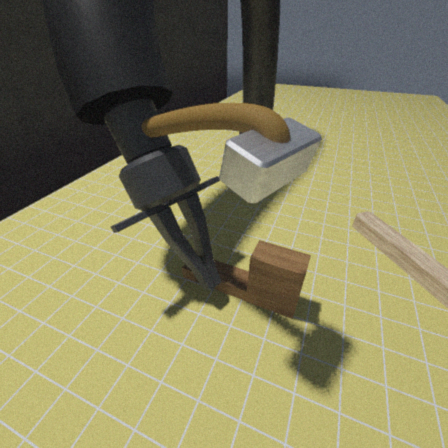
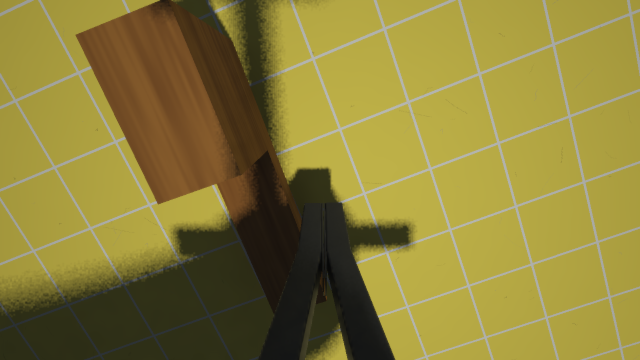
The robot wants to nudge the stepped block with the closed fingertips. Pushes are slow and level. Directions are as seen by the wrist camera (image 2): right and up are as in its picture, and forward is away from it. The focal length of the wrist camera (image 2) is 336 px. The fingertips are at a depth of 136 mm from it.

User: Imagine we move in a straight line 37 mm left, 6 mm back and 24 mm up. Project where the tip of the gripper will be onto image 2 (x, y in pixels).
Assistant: [227, 152]

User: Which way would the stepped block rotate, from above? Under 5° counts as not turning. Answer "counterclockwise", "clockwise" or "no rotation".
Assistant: no rotation

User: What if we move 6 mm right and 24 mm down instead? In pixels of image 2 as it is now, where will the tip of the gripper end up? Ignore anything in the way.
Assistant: [337, 272]

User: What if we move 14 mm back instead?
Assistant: [323, 217]

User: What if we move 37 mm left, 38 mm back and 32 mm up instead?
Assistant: [195, 114]

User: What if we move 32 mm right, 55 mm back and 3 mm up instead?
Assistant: [457, 221]

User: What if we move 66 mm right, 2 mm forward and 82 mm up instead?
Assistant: [485, 12]

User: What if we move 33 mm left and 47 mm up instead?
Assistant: [241, 96]
